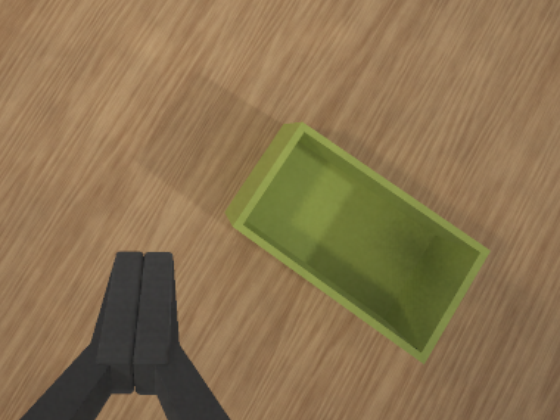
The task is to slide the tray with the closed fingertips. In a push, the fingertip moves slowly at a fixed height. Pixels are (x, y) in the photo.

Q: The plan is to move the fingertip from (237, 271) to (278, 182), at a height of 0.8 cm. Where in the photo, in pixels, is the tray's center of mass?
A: (341, 227)

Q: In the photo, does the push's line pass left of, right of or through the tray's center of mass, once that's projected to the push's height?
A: Left of it

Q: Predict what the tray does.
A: It slides, and turns clockwise by about 30° (seen from above).
